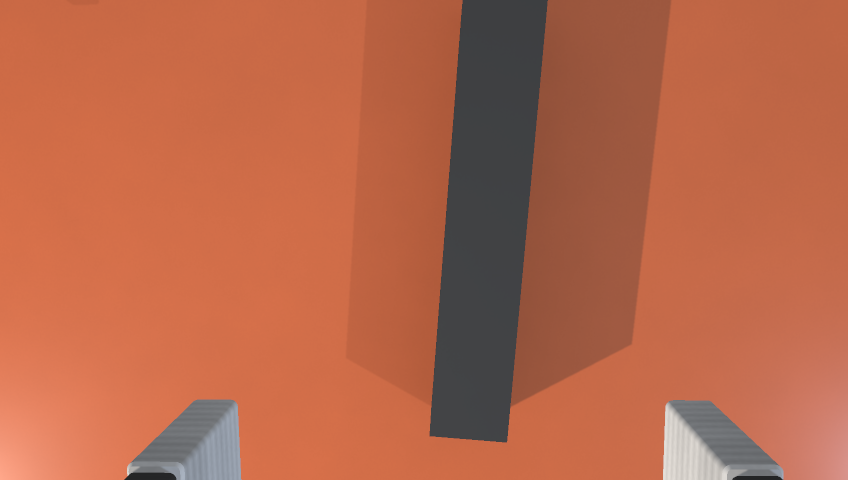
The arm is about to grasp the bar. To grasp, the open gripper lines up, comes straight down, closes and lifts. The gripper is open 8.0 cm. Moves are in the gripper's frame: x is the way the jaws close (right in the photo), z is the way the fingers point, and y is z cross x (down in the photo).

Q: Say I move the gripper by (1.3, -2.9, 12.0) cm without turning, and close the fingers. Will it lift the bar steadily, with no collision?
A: Yes

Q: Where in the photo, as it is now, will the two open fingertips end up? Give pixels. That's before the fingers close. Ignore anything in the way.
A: (373, 228) and (596, 226)

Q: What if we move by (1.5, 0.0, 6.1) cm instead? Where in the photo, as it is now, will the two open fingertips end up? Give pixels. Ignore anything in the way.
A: (359, 352) and (648, 352)

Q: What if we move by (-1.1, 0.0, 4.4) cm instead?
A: (250, 372) and (563, 372)
